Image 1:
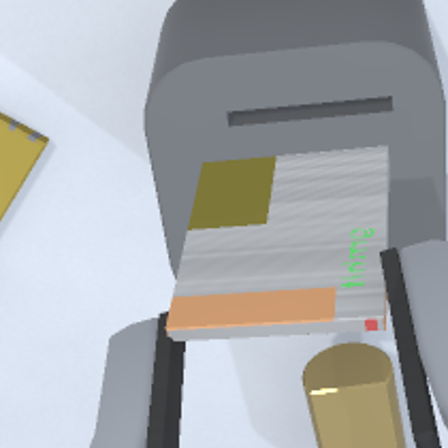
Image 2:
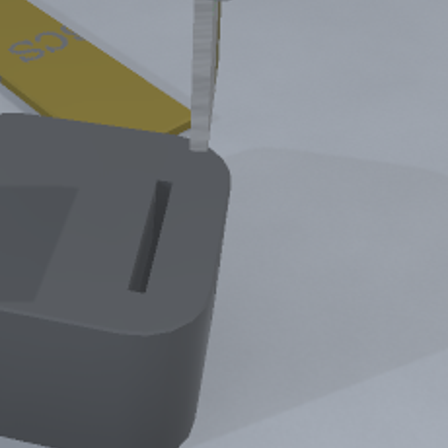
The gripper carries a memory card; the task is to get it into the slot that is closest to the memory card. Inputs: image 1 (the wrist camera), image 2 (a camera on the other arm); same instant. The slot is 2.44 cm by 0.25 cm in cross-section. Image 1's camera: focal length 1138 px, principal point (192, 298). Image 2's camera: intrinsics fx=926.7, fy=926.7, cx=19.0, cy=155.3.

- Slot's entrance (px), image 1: (309, 111)
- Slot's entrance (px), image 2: (151, 232)
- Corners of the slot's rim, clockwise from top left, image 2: (157, 180), (172, 182), (145, 293), (127, 290)
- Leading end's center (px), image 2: (205, 103)

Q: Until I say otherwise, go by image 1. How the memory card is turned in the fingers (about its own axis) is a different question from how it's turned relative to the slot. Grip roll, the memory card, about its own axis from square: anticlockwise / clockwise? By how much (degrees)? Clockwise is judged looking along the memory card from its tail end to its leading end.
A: Clockwise, 9°

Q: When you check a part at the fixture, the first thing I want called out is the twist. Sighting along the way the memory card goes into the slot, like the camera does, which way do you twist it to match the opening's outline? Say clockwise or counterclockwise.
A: clockwise

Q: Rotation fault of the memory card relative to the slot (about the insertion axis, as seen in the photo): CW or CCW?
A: CCW
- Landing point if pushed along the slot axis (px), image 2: (191, 231)

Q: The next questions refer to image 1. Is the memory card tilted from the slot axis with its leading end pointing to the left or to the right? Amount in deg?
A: Right, 4°

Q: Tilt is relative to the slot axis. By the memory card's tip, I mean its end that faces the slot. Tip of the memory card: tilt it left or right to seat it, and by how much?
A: Left by 4°
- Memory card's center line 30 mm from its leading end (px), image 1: (275, 317)

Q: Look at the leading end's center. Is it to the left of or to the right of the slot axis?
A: Left

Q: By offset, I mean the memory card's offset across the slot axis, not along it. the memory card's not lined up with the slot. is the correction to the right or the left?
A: to the right
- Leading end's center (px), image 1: (294, 160)
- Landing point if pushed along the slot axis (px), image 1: (294, 78)

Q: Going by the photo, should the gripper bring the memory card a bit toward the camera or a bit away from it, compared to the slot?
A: A bit away from the camera, 5.4 mm.

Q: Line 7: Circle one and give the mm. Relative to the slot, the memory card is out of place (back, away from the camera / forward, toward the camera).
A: Forward, toward the camera, 5.4 mm
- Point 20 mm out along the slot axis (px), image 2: (159, 122)

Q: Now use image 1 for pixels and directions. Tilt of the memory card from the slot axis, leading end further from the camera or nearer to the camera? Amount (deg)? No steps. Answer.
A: Nearer, 4°

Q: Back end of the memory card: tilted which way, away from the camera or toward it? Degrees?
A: Away from the camera, 4°
